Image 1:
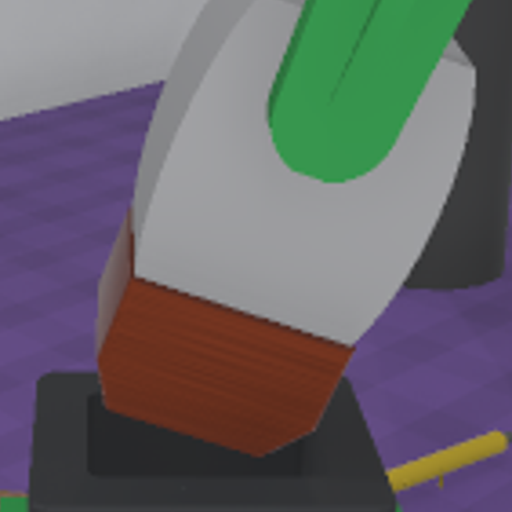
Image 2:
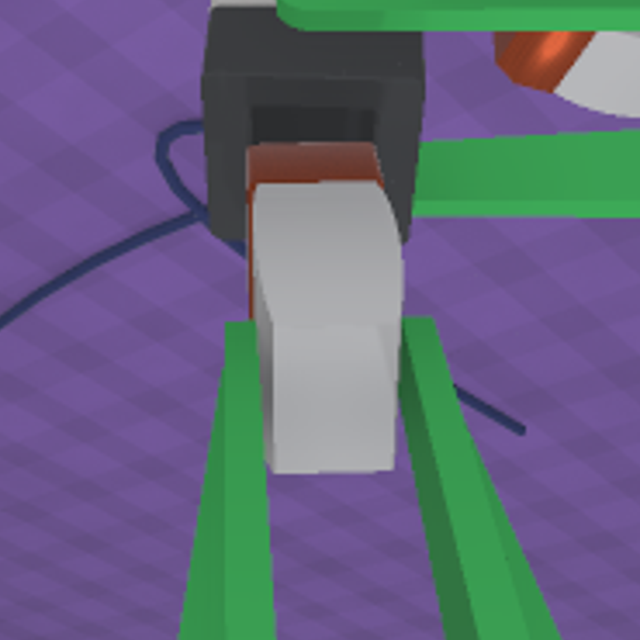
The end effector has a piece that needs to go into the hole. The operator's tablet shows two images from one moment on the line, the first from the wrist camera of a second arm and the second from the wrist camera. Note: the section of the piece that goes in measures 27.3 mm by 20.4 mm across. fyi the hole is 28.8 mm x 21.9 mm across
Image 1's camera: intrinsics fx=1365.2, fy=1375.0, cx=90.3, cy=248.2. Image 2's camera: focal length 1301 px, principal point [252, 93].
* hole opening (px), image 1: [202, 432]
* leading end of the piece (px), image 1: [182, 399]
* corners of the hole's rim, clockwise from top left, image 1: [87, 392], [304, 392], [331, 477], [86, 477]
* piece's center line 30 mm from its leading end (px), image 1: [276, 189]
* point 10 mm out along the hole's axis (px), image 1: [204, 359]
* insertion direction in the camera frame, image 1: [0.00, 0.94, 0.35]
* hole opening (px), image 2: [310, 166]
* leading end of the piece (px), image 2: [307, 196]
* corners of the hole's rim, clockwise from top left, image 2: [243, 104], [380, 109], [372, 223], [246, 218]
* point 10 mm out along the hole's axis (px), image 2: [308, 212]
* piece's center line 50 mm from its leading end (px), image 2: [333, 389]
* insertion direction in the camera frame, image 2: [0.06, -0.71, 0.70]
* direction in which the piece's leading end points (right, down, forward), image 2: [-0.03, -0.44, 0.90]
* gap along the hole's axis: 4.4 mm
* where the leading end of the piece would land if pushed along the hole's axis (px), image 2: [307, 176]
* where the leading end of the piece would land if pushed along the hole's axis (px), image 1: [181, 430]
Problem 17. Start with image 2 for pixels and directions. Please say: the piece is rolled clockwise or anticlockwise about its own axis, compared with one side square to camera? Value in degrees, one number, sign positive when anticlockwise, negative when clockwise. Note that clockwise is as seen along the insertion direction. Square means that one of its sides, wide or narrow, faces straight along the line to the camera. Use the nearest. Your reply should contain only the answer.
-7.2
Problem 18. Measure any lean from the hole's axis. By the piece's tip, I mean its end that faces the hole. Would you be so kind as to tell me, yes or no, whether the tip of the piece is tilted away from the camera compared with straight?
Yes
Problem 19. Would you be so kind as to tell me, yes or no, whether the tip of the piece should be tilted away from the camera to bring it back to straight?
No
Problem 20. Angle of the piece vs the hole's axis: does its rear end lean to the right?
yes
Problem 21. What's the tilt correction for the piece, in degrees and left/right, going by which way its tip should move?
5.3° right
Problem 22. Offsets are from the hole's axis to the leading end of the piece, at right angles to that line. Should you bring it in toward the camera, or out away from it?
In toward the camera
